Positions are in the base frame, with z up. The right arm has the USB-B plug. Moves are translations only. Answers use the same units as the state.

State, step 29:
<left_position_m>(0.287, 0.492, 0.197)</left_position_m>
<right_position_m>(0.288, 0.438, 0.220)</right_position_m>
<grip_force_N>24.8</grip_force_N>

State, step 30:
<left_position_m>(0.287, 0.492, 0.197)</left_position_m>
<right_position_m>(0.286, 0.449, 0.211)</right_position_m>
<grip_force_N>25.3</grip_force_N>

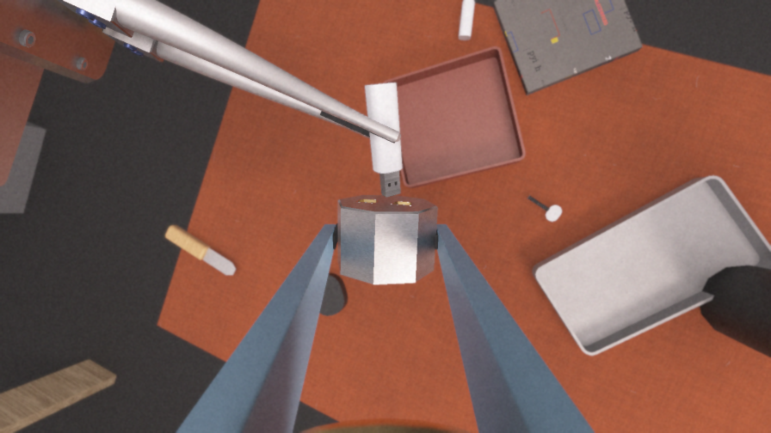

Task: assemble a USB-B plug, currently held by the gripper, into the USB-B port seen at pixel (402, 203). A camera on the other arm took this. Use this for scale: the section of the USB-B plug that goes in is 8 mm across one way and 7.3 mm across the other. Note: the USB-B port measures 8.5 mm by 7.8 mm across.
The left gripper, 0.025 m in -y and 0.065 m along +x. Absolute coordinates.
(0.352, 0.467, 0.197)

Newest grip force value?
25.3 N

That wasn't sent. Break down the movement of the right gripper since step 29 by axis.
(-0.002, 0.011, -0.009)
